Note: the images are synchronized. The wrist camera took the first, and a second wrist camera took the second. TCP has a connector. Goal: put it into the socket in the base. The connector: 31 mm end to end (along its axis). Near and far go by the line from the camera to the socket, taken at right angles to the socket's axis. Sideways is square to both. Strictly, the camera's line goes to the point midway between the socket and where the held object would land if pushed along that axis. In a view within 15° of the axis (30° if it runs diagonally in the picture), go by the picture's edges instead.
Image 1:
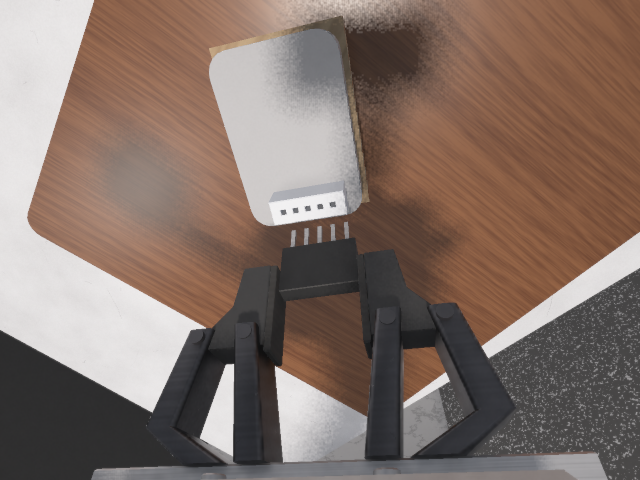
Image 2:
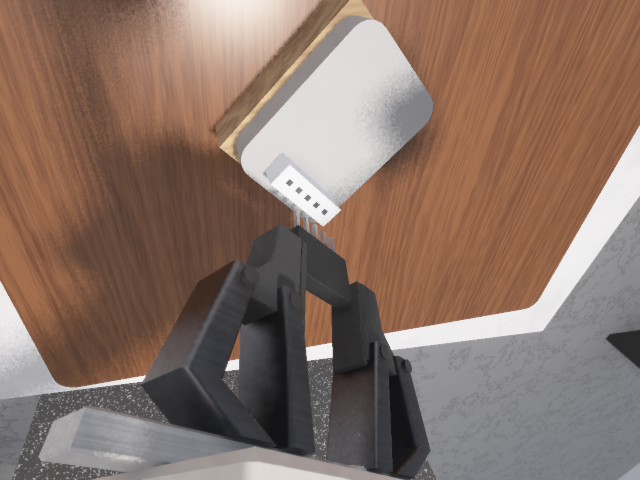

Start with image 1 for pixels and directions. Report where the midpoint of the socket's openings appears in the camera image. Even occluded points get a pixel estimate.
(307, 208)

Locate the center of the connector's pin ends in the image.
(319, 227)

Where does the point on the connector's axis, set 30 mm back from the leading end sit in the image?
(320, 290)

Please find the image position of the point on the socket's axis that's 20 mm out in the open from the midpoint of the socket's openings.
(301, 231)

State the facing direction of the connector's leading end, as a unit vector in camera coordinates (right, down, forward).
[0.01, -0.72, 0.69]

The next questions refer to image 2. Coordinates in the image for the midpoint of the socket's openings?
(307, 198)

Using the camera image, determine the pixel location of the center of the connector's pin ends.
(314, 225)

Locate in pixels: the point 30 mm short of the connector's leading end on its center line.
(320, 290)

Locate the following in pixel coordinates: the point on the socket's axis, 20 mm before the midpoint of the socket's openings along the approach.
(322, 225)

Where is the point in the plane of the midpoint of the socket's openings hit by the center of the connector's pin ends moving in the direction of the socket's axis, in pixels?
(307, 212)

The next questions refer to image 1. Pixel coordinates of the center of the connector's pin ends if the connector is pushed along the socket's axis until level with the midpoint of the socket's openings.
(321, 217)

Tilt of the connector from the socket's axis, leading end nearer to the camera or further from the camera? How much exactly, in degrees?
Nearer, 14.9°

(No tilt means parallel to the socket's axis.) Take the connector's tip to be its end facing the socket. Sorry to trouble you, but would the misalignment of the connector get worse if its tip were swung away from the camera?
No

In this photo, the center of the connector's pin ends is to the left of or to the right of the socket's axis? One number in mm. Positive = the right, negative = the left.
+6.2

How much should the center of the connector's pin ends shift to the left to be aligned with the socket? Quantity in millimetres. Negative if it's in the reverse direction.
+6.2

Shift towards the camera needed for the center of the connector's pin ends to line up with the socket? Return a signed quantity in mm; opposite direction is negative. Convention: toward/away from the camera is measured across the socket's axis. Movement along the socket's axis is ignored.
+2.3

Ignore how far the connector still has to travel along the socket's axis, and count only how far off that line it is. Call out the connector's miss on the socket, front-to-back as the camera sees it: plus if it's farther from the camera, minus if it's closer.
+2.3 mm

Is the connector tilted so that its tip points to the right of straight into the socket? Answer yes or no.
no
